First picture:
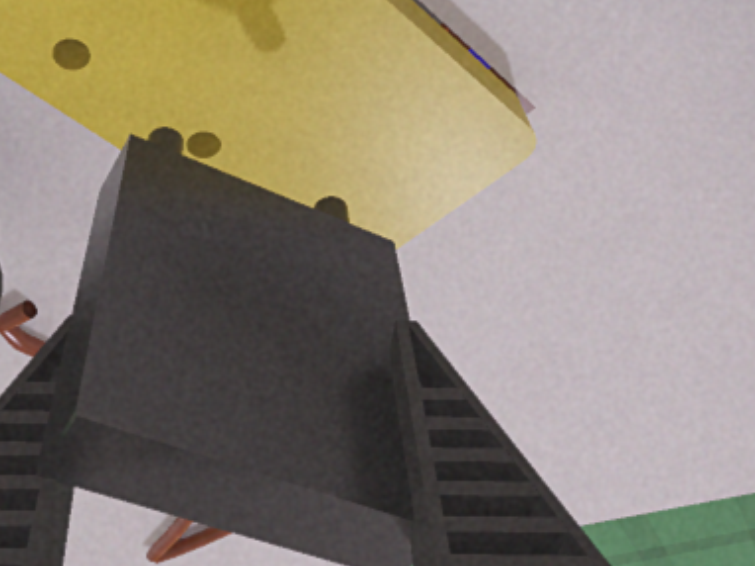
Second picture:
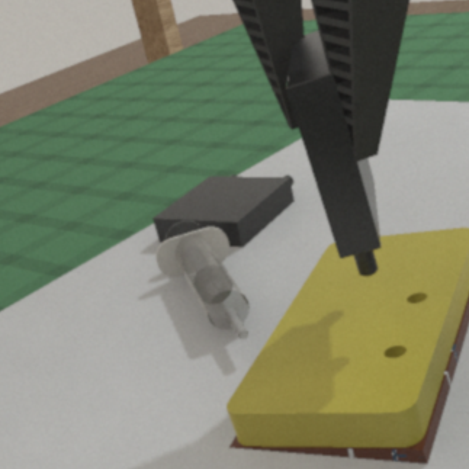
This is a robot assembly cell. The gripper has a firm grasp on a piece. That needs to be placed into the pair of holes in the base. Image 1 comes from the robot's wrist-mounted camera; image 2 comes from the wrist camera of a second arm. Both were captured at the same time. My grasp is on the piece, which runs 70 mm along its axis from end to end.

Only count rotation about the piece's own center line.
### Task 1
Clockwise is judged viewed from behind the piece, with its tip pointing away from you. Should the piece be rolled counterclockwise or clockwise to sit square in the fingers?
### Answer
counterclockwise
